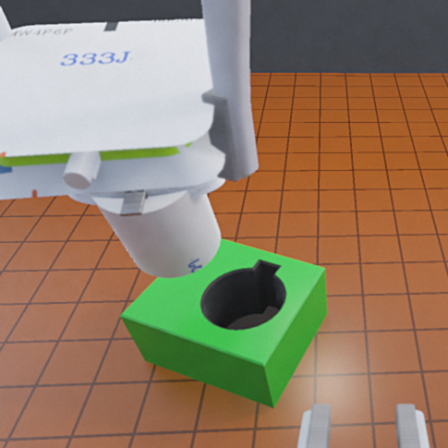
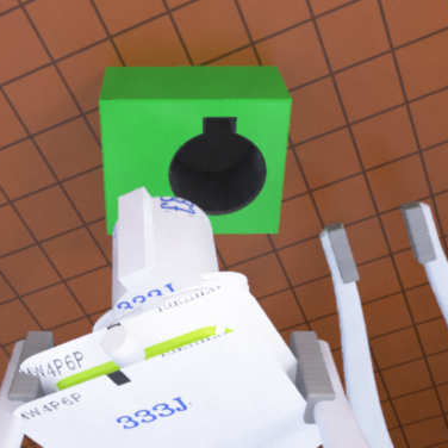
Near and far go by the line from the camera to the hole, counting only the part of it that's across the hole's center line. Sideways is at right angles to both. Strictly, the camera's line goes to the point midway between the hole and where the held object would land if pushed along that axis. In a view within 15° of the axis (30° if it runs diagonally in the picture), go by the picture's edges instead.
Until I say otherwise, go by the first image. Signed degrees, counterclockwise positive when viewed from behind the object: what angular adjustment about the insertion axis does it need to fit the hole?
-28
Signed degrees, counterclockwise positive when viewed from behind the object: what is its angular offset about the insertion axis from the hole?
+28
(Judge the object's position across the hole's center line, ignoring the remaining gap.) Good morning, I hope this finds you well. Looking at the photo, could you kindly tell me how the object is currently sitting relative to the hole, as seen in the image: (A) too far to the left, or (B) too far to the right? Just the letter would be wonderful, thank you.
A
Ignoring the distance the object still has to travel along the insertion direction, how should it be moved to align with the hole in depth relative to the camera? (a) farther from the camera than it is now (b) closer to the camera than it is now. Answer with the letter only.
b
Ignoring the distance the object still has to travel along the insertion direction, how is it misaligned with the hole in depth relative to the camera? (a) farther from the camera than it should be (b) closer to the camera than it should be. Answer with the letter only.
a
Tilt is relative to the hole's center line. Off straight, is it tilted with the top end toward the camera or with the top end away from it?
Top toward
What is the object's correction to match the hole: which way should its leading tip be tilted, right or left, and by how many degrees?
Left, 4 degrees
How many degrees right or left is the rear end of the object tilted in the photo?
4° left.
